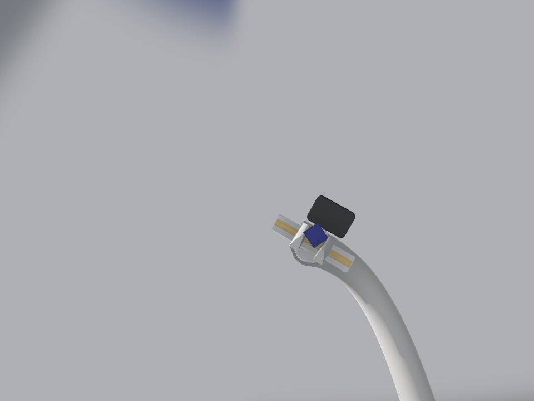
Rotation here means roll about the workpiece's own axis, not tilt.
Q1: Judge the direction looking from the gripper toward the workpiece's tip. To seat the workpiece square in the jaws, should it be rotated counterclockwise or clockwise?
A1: Clockwise
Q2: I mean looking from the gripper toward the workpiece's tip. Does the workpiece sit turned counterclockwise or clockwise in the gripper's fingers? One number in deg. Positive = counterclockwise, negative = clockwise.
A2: 27
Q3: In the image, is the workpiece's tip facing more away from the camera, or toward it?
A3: Toward
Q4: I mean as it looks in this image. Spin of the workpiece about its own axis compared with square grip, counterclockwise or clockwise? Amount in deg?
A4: Clockwise, 27 deg
